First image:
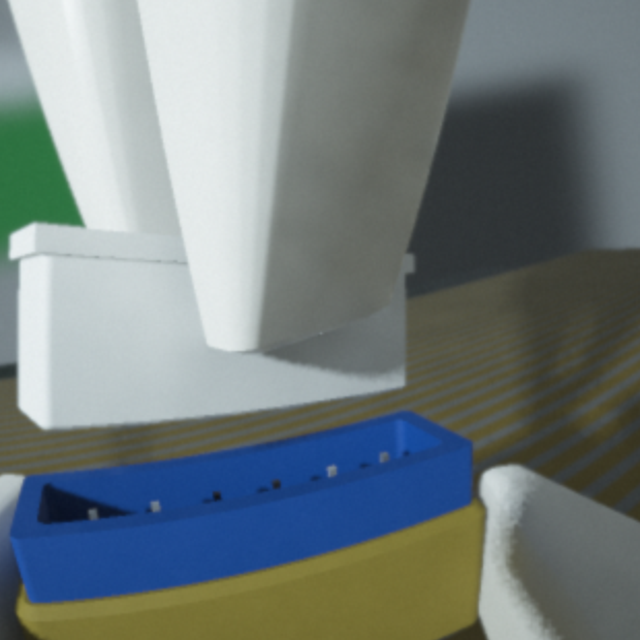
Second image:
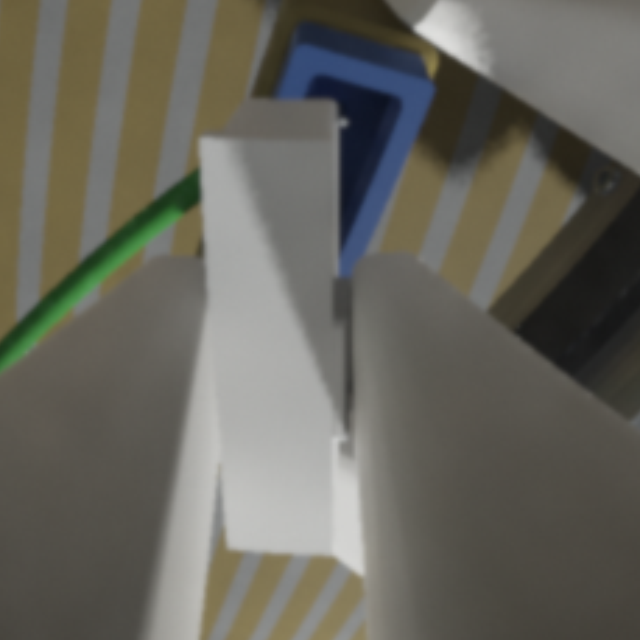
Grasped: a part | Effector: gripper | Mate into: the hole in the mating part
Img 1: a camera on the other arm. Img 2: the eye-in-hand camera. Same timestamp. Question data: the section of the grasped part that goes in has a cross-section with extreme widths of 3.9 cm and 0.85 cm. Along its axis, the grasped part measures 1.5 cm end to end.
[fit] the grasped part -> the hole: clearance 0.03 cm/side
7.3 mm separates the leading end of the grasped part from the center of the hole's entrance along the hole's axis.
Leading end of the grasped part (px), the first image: [238, 404]
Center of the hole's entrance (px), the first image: [245, 473]
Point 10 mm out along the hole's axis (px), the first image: [234, 377]
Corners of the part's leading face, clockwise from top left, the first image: [18, 409], [354, 381], [408, 387], [42, 431]
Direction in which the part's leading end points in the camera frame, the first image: [0.00, 0.98, -0.17]
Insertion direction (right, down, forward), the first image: [0.09, 1.00, -0.02]
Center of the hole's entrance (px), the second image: [293, 252]
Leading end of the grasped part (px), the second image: [292, 295]
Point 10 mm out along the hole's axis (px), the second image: [290, 313]
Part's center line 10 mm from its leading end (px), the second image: [279, 351]
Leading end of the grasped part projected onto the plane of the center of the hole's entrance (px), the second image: [295, 252]
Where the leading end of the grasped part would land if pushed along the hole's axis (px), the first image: [245, 473]
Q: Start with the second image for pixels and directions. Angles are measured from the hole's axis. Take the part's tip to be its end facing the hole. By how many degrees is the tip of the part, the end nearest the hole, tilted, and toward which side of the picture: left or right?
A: 4° to the right
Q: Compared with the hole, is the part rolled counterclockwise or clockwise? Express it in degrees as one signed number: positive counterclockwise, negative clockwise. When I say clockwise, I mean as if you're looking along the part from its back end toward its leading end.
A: 20
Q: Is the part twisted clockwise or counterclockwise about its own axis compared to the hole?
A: Counterclockwise
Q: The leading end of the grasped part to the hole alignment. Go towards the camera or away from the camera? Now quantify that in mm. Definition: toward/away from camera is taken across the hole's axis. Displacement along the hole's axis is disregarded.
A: 0.0 mm
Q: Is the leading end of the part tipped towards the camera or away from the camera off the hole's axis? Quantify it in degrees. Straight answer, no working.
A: Away, 9°
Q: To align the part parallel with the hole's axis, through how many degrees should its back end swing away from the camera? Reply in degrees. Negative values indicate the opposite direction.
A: 9
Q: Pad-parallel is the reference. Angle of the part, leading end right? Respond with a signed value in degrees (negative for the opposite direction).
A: 5
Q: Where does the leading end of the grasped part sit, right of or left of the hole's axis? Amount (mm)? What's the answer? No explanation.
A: Right, 0.1 mm
